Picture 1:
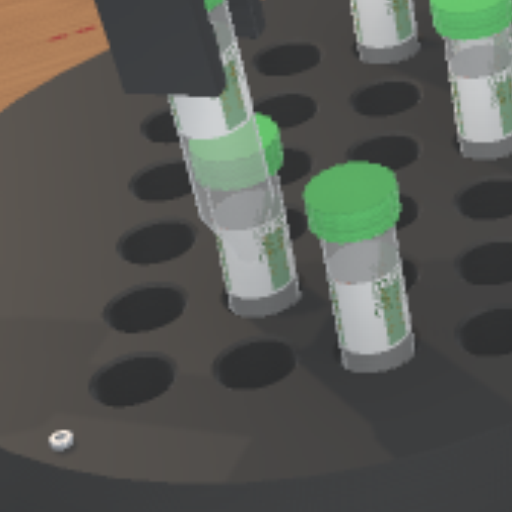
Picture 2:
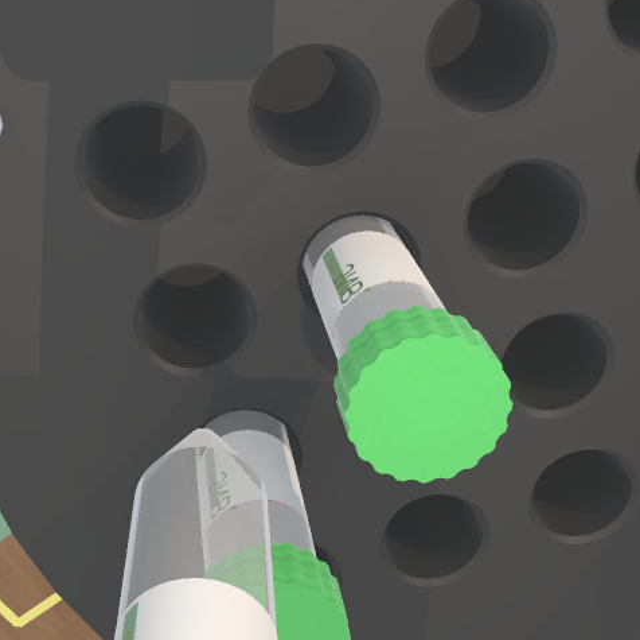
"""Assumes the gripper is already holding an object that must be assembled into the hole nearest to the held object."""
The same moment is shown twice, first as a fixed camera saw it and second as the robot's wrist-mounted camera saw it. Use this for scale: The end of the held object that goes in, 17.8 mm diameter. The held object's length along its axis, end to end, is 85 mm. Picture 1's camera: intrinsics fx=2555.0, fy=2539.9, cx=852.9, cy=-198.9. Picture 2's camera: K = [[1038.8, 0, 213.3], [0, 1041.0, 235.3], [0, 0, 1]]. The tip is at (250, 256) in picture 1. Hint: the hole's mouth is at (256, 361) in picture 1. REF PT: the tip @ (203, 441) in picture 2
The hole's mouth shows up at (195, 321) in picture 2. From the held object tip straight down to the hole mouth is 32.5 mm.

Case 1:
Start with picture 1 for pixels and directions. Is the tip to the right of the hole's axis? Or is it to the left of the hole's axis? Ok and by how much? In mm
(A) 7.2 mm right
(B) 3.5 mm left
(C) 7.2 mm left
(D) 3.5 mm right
D
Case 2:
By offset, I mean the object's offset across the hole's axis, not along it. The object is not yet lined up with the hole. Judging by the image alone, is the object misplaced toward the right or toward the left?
Toward the right
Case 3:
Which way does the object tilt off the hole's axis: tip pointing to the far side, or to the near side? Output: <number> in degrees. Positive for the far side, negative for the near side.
3
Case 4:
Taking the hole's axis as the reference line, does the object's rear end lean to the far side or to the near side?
Near side
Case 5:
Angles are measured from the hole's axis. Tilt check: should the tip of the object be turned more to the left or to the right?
left
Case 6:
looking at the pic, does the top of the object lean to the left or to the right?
left
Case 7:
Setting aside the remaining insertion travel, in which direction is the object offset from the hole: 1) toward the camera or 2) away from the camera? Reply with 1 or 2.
1
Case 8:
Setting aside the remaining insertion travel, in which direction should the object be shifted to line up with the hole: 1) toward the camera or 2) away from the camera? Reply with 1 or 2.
2
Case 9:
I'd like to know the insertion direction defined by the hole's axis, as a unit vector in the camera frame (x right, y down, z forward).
[0.06, 0.90, 0.43]
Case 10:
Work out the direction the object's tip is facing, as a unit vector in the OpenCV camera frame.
[0.08, 0.87, 0.49]
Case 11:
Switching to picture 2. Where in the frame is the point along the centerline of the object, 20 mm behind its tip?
(200, 523)
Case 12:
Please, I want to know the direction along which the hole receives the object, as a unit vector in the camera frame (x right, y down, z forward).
[-0.06, -0.35, 0.93]
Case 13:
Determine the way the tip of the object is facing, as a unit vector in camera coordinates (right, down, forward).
[0.01, -0.34, 0.94]
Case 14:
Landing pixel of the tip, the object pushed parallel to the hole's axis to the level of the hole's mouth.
(193, 342)
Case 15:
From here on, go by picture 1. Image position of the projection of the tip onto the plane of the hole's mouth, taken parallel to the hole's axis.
(271, 363)
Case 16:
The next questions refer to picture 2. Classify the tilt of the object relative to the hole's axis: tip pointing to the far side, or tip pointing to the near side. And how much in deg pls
1 degree to the far side
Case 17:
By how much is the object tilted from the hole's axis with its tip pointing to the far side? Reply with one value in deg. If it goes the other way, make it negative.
1
